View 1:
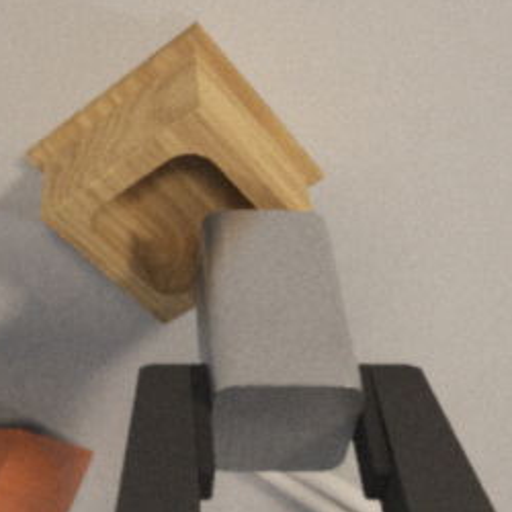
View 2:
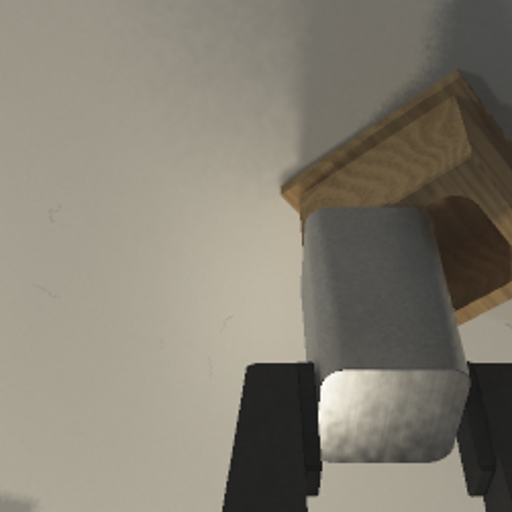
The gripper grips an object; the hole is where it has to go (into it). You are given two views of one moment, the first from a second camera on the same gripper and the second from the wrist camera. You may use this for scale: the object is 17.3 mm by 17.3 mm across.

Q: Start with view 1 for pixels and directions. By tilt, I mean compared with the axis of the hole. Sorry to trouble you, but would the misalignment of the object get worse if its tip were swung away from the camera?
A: No

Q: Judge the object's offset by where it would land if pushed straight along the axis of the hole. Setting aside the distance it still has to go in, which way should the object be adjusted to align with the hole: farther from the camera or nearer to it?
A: Nearer

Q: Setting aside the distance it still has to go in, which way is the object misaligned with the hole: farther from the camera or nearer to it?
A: Farther
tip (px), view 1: (258, 257)
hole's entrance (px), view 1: (180, 229)
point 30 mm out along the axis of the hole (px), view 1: (190, 394)
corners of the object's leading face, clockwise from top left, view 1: (200, 209), (331, 209), (311, 301), (193, 301)
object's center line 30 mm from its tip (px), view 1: (281, 430)
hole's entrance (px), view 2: (435, 265)
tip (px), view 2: (363, 256)
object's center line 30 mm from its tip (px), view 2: (389, 417)
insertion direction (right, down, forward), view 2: [0.00, -0.74, 0.67]
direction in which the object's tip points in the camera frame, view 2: [0.00, -0.72, 0.69]
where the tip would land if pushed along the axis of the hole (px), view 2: (362, 247)
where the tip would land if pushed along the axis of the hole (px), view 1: (257, 248)
